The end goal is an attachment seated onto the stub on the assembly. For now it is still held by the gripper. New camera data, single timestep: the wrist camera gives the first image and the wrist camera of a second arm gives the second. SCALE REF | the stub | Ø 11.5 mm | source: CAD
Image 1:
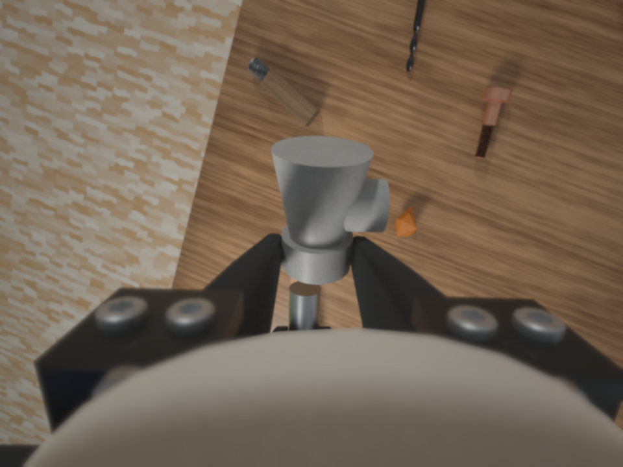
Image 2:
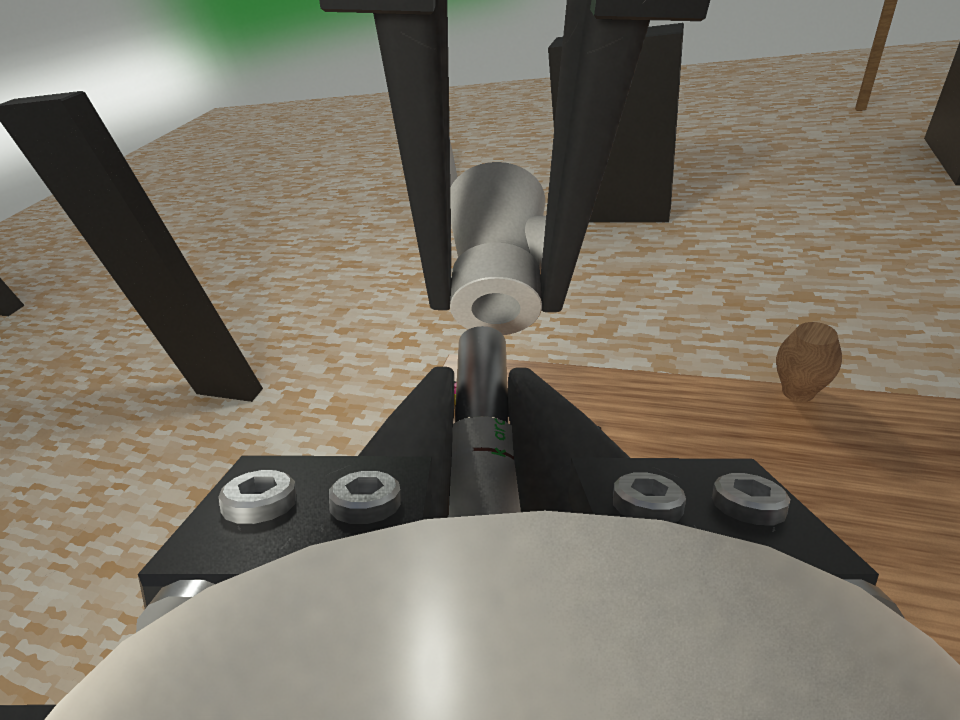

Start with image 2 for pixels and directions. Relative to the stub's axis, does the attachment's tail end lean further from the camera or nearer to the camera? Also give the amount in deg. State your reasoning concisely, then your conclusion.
Leading end at (495, 309)
30 mm back along its center line: (496, 226)
If it were straight, that would be at (494, 241)
The difference has a component of 15.7 px nearer to the camera
At about 2.99 px/mm, that's 15.7 / 2.99 = 5.3 mm
Its tail end leans asin(5.3 / 30) = 10° that way, so its leading end points further from the camera
=> Nearer, 10°

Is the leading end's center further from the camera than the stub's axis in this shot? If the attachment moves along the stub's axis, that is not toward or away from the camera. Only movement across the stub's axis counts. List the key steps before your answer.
Image 2: leading end at (495, 309), stub at (482, 343)
Image 1: leading end at (315, 263), stub at (305, 288)
Let g be the gap along the axis, d the offset away from image 2's camera, and s the offset to the right in image 2
s ≈ 3.4 mm
In image 2 it looks 8.8 mm out along the axis: 0.7 g - 0.71 d + 0.01 s = 8.8
In image 1 it looks 8.3 mm out along the axis: 0.87 g + 0.49 d - 0.02 s = 8.3
Solving: g = 10.7 mm, d = -1.8 mm
=> No

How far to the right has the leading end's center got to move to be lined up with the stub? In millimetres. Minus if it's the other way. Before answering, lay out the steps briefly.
Leading end at (495, 309), stub at (482, 343)
Gap along the axis ≈ 10.6 mm
Pushed straight on, it lands at (496, 338)
Its miss has a component of 14.1 px to the right
Scale that way ≈ 4.13 px/mm
Offset = 14.1 / 4.13 = 3.4 mm
=> -3.4
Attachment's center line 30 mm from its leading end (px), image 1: (320, 181)
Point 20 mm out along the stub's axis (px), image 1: (306, 235)
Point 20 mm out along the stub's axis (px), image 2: (482, 291)
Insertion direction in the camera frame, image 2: [-0.01, 0.73, -0.68]
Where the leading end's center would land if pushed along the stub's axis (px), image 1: (314, 291)
